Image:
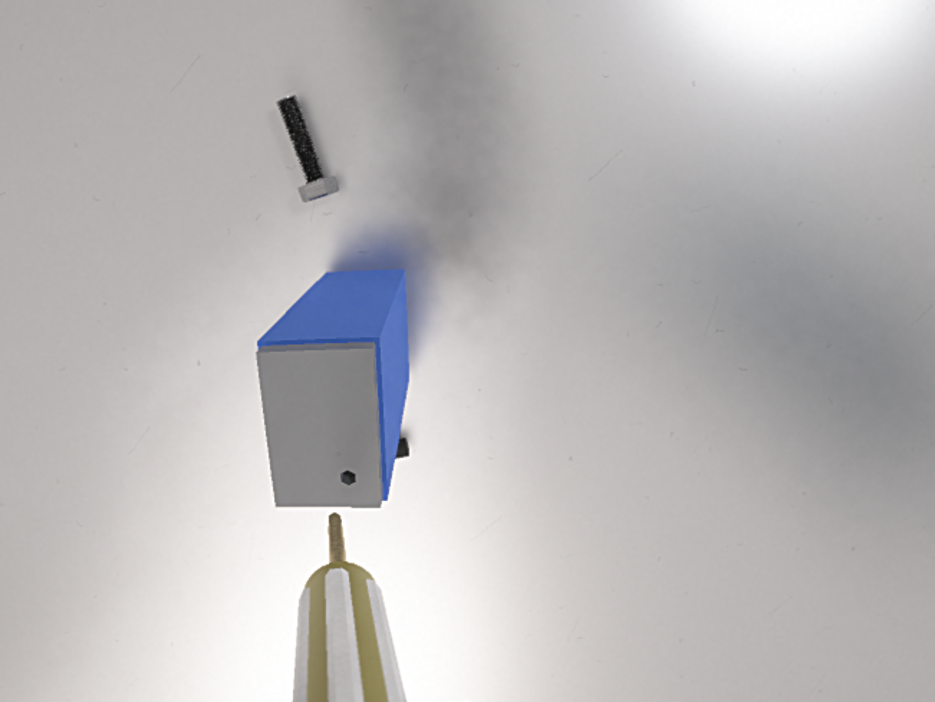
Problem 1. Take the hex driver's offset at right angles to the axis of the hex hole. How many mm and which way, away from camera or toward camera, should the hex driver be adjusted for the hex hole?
9.6 mm toward the camera.

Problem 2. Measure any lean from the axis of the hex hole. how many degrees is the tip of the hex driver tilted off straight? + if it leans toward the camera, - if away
-17°

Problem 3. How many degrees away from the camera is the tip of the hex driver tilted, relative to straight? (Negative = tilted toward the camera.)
17°

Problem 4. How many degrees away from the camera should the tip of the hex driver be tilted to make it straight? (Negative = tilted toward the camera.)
-17°

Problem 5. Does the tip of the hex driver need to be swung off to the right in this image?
Yes.
